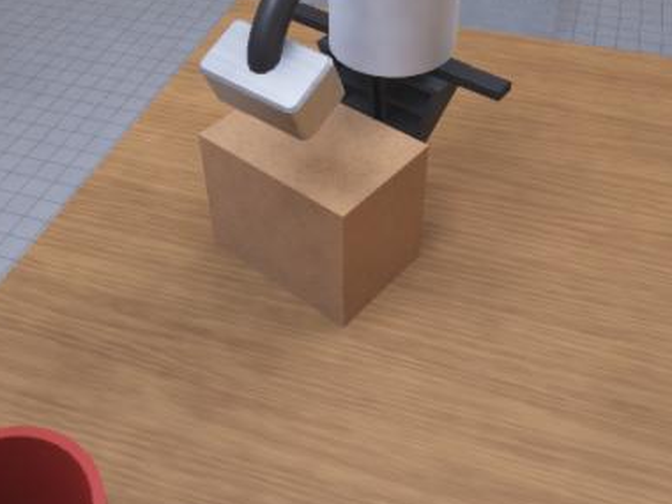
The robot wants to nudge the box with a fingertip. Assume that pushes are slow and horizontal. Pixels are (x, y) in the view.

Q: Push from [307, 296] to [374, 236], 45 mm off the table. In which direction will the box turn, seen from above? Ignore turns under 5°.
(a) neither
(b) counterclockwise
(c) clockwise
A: b
